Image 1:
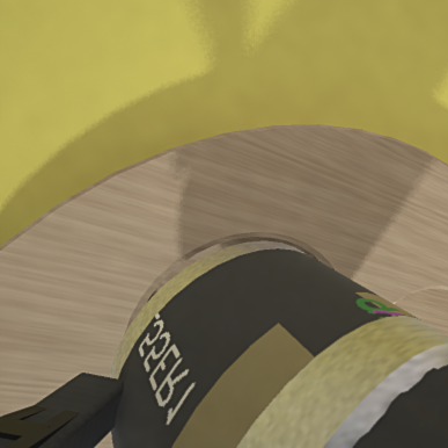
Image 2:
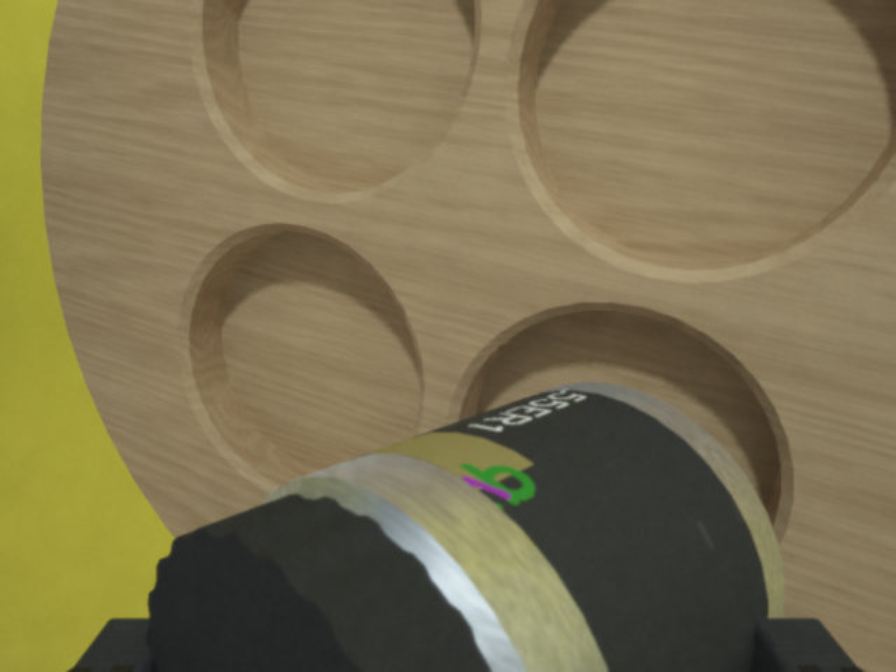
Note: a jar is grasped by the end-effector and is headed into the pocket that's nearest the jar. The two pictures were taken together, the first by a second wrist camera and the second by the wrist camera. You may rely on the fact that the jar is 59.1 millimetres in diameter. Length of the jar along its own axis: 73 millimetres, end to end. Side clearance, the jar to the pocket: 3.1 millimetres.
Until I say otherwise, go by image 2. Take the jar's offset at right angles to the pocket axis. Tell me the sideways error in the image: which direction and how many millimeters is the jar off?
Right, 7.0 mm
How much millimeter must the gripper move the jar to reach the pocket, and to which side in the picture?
7.0 mm to the left
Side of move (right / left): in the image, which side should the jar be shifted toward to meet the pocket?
Left
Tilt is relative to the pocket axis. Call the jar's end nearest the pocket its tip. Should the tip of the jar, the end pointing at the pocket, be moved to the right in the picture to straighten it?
No
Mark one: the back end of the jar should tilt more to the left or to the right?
right
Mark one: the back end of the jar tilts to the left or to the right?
left
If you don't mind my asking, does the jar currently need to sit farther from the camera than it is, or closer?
closer
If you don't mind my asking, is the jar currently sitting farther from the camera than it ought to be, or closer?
farther
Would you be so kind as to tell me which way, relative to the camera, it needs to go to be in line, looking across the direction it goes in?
Toward the camera
